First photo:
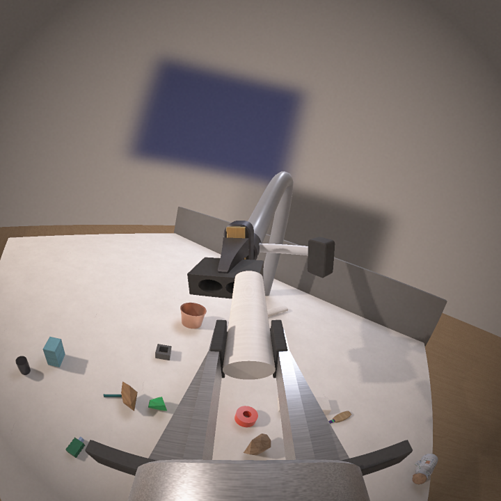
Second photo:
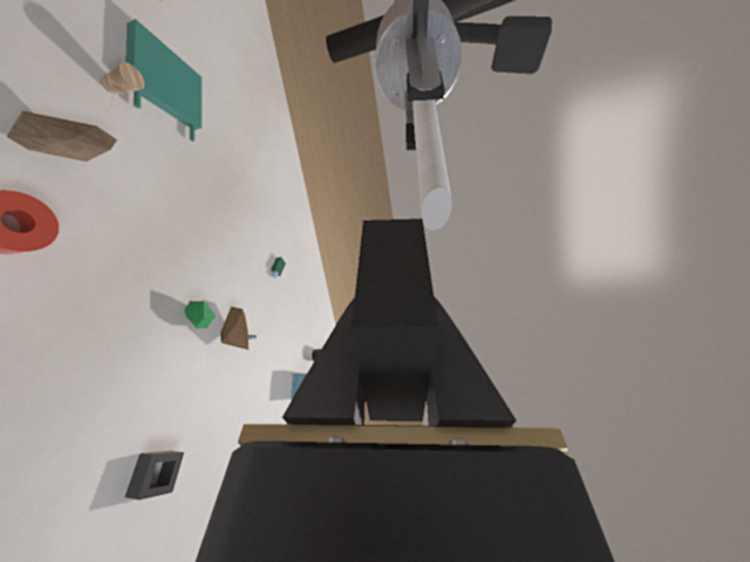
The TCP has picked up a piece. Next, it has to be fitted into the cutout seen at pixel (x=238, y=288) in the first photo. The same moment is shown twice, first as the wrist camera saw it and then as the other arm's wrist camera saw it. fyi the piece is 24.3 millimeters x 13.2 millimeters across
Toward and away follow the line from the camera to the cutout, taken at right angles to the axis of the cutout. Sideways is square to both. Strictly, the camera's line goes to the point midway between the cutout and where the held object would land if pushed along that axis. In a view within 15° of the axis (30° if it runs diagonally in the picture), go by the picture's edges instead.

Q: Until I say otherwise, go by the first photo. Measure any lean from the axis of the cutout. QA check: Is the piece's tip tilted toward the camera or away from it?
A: The tip is tilted 4.4° away from the camera.

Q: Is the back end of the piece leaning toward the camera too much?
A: Yes

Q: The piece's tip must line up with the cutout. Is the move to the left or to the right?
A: left

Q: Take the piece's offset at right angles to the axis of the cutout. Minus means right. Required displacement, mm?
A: 5.0 mm

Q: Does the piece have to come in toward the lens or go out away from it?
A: out

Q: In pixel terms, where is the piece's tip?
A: (248, 277)

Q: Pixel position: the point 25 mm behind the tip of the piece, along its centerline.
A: (248, 290)

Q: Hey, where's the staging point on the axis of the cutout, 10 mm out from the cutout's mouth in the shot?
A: (236, 293)

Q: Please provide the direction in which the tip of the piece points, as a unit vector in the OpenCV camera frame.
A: [0.00, -0.30, 0.96]

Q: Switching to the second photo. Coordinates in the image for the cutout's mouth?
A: (394, 255)

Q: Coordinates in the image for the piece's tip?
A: (436, 210)

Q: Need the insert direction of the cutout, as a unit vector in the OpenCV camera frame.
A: [-0.03, 0.71, -0.70]

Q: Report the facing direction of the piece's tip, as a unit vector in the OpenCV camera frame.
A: [-0.04, 0.82, -0.57]

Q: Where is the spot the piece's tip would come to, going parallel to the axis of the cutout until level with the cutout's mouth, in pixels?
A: (440, 229)

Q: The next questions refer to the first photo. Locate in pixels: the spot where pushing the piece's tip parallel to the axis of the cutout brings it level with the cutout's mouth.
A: (251, 271)

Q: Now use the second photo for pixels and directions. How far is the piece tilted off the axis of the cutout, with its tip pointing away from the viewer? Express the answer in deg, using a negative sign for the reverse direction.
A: +9.4
